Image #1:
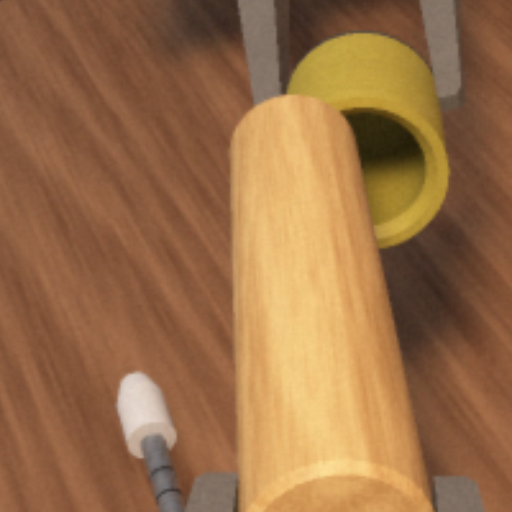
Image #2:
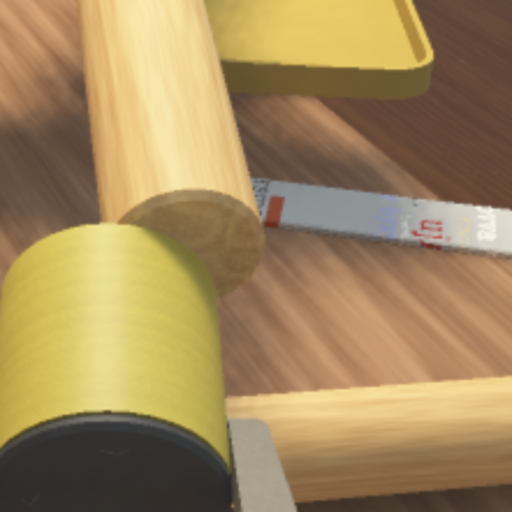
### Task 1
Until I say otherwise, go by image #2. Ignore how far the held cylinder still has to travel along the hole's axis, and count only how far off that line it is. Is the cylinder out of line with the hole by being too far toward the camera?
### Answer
Yes

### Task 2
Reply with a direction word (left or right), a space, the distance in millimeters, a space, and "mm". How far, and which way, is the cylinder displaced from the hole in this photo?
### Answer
right 11 mm

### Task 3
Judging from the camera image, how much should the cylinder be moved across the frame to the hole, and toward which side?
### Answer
11 mm toward the left

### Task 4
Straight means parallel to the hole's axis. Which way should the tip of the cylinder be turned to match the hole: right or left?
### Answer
Left

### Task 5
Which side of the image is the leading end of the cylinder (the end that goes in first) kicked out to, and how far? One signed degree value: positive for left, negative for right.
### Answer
-5°
